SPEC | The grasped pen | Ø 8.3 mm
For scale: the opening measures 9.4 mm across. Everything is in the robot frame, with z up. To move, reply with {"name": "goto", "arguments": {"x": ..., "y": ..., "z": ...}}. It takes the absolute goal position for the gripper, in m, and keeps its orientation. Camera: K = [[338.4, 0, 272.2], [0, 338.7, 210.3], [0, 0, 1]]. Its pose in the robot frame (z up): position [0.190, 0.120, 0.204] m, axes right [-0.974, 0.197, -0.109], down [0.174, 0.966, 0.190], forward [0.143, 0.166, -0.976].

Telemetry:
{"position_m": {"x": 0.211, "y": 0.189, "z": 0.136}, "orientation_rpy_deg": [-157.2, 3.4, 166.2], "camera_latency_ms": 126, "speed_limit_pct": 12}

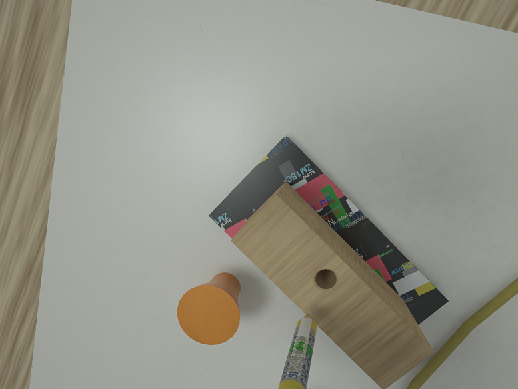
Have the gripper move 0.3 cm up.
{"name": "goto", "arguments": {"x": 0.211, "y": 0.189, "z": 0.139}}
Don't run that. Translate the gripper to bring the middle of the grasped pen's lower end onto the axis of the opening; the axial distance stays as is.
{"name": "goto", "arguments": {"x": 0.202, "y": 0.176, "z": 0.136}}
